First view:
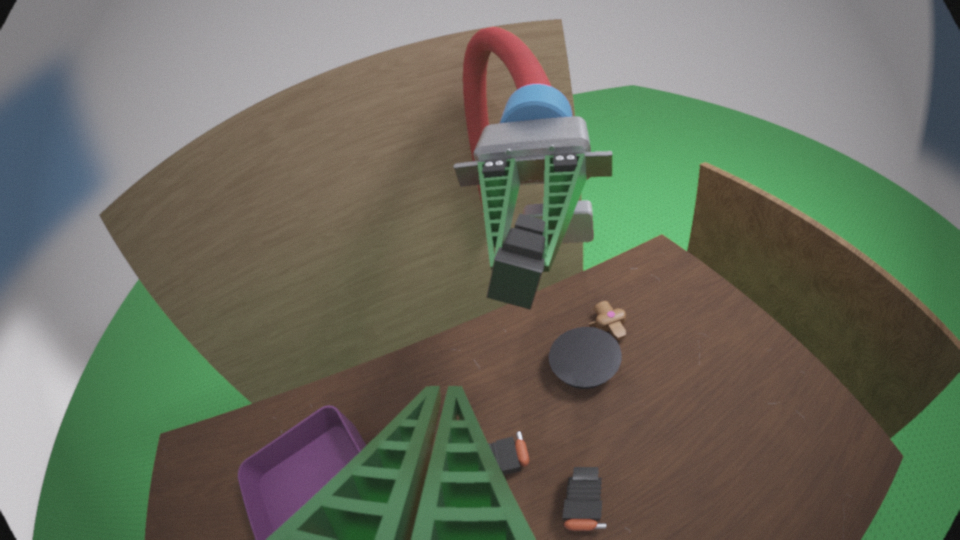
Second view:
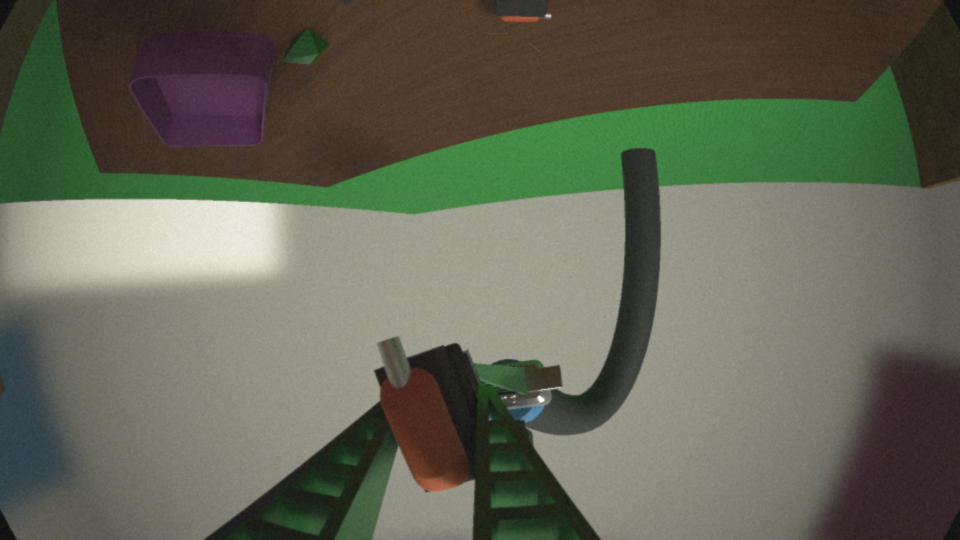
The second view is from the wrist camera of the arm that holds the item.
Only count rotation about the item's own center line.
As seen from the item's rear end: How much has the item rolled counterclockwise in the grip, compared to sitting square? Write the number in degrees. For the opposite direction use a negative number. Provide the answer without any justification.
19
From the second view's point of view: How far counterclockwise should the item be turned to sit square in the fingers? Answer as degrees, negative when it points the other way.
-19
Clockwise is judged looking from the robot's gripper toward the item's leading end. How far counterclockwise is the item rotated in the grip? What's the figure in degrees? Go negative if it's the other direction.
19
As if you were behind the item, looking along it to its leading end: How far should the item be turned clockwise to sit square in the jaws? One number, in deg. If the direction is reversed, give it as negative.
19
